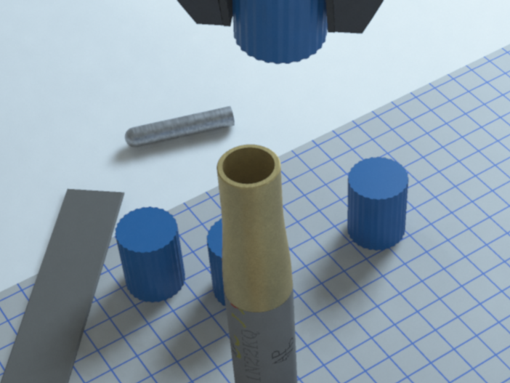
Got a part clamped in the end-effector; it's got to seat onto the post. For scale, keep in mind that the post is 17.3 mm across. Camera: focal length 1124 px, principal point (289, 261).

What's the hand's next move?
Tilt the part's rear end 2° left and 3° away from the camera, pivoting on its leading end. Move the part 10.2 mm left and 1.1 mm toward the camera. Then slide it straight on.
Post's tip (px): (248, 165)
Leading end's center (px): (280, 32)
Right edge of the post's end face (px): (280, 163)
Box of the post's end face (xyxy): [216, 143, 280, 188]
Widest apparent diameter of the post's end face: 64 px
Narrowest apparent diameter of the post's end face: 45 px
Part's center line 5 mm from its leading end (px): (280, 16)
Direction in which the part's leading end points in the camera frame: [-0.01, 0.61, 0.79]
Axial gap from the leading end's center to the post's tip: 42.5 mm
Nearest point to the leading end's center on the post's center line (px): (238, 37)
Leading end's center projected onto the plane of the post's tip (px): (286, 160)
